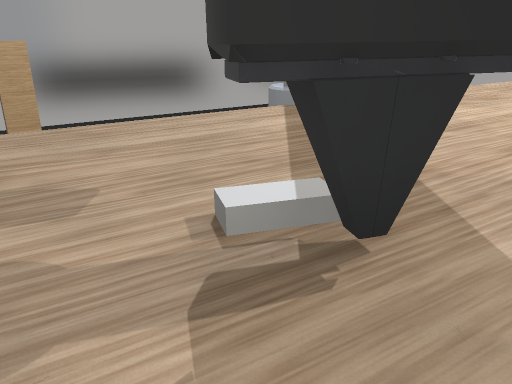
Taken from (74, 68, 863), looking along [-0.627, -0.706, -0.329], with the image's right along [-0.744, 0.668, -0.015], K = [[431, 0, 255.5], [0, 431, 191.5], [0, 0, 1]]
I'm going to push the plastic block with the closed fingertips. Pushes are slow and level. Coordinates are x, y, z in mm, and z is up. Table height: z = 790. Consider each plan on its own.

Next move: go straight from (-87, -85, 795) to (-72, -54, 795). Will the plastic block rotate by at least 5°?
Yes.

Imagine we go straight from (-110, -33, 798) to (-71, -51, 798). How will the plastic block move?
It slides along with almost no turn.

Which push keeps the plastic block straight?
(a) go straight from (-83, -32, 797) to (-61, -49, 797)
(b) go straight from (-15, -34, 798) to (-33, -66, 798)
(a)

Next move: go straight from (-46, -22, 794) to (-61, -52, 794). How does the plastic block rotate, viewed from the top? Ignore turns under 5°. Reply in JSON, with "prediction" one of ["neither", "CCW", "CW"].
{"prediction": "CCW"}

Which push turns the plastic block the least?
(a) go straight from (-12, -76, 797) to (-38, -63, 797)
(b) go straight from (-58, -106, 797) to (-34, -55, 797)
(a)

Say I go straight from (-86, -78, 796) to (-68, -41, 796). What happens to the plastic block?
It slides, and turns clockwise by about 40° (seen from above).

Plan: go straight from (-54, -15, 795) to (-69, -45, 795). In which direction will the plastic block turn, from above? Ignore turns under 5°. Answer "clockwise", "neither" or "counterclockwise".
counterclockwise
